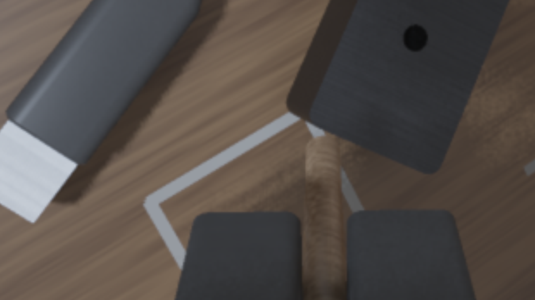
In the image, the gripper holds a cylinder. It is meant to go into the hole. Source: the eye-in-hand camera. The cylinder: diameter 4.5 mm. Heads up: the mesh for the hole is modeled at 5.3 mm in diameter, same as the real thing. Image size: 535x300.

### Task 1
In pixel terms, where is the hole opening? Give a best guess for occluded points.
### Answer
[415, 38]
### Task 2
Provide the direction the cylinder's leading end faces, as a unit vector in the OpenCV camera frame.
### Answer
[-0.01, -0.40, 0.92]
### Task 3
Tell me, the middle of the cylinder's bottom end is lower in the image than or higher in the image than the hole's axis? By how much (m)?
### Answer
Lower, 0.0205 m
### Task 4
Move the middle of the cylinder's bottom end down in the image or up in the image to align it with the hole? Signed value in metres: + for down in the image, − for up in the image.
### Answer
-0.0205
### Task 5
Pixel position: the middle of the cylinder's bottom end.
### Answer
[322, 147]
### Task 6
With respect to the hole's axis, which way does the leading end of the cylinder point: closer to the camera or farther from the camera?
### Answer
Farther
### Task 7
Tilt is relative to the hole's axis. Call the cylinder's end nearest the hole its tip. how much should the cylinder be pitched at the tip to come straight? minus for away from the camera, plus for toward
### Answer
+10°
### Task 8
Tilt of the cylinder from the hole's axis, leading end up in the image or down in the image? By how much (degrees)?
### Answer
Up, 26 degrees
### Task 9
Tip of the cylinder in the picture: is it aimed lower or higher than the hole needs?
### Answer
higher
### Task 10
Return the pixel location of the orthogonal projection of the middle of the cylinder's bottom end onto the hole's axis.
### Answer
[520, 49]
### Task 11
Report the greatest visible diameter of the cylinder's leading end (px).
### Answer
25 px
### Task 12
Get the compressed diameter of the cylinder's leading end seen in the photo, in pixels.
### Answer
21 px
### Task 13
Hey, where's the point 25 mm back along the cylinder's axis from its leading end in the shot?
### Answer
[324, 284]
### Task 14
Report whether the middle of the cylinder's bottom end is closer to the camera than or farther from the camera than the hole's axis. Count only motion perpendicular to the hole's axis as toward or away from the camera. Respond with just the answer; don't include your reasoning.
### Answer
Closer
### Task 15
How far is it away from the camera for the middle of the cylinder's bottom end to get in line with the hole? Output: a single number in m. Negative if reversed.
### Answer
0.0256
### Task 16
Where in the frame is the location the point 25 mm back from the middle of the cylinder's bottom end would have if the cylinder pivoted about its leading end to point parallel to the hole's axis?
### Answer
[399, 194]
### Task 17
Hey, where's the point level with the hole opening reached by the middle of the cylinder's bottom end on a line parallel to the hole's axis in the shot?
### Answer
[261, 110]
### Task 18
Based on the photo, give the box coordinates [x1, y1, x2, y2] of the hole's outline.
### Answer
[402, 24, 427, 51]
